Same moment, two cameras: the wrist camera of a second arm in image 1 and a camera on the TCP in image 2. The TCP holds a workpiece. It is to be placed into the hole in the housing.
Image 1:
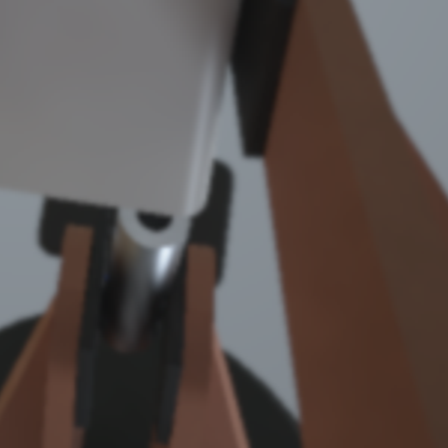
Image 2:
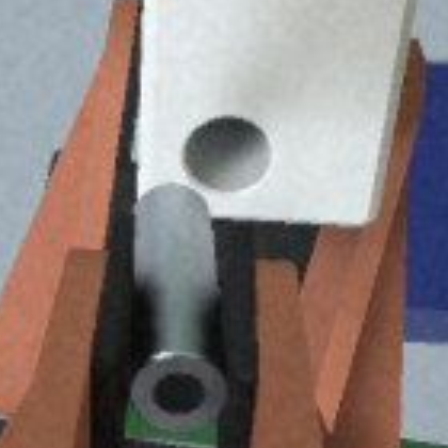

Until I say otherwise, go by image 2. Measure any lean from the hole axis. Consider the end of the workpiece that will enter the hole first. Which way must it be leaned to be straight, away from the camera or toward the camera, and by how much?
Toward the camera, 4°

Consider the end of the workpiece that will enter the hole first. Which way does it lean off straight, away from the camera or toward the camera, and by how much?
Away from the camera, 4°

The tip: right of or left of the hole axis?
Left

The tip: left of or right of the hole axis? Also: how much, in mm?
Left, 5.7 mm
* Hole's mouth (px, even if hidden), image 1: [107, 134]
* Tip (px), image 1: [154, 214]
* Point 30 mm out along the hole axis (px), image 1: [96, 292]
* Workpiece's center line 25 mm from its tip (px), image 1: [129, 314]
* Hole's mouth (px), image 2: [228, 157]
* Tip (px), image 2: [171, 217]
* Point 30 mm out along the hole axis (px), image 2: [229, 334]
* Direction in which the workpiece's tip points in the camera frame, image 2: [0.02, -0.47, 0.88]
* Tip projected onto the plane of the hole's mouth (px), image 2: [176, 150]
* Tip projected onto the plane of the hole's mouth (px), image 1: [163, 138]

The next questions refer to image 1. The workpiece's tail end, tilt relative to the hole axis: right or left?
Left
